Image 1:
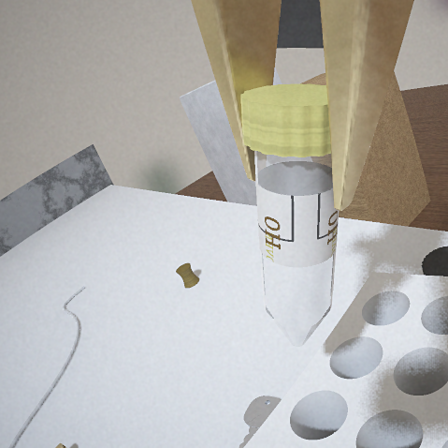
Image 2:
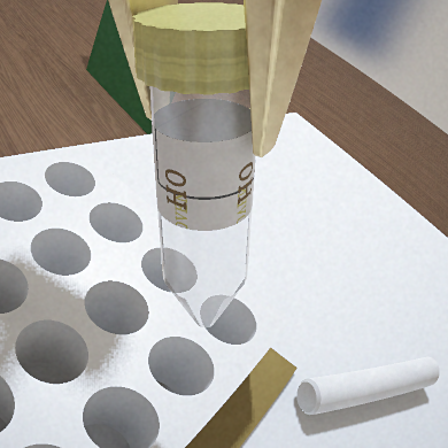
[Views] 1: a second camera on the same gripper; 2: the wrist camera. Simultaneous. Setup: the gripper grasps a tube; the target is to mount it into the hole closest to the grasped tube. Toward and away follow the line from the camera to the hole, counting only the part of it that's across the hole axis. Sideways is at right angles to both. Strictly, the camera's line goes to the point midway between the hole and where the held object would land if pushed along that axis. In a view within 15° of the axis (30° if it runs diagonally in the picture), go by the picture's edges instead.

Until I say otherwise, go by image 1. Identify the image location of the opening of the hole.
(318, 414)

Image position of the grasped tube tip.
(297, 340)

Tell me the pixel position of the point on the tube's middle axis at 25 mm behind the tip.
(297, 297)

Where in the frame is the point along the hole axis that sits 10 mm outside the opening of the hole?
(311, 403)

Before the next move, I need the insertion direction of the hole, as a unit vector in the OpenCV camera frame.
[0.36, 0.86, 0.35]

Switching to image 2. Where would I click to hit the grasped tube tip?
(205, 320)

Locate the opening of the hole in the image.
(181, 365)

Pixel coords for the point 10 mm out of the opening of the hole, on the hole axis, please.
(189, 353)

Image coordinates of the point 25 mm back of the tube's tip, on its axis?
(205, 266)

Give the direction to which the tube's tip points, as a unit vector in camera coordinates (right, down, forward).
[0.00, 0.89, 0.45]

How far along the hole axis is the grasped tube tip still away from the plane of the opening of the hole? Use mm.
44.2 mm

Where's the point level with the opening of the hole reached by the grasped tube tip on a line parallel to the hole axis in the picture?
(165, 378)

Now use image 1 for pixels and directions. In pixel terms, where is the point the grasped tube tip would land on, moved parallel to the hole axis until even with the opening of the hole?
(330, 398)

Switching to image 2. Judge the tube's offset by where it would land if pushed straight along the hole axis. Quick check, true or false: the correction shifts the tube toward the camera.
False

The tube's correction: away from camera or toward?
Away from the camera.

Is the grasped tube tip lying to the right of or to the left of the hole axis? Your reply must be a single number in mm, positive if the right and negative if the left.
-2.4

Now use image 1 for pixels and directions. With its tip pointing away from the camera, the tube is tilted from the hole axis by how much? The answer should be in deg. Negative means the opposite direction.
12
